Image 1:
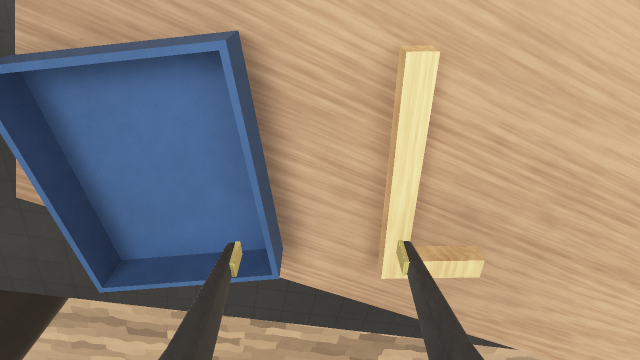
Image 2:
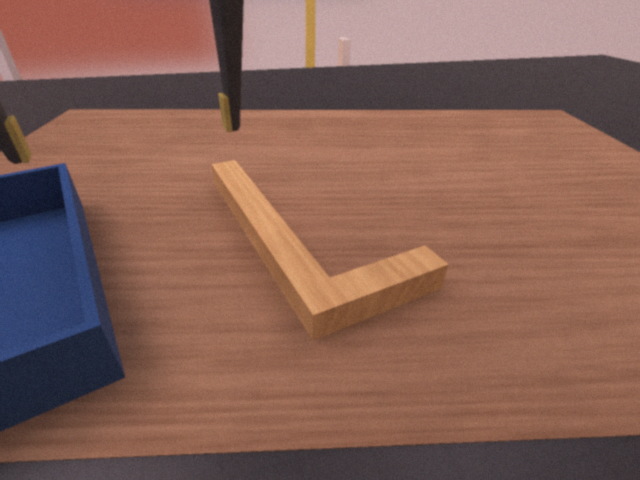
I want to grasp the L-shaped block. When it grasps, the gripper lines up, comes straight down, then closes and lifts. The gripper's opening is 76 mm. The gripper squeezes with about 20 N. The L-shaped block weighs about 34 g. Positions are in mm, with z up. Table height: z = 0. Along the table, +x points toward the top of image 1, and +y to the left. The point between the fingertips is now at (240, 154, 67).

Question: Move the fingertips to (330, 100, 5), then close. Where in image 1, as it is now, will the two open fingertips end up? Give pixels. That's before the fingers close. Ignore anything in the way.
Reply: (350, 31) and (498, 30)

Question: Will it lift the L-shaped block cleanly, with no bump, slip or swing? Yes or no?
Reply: No
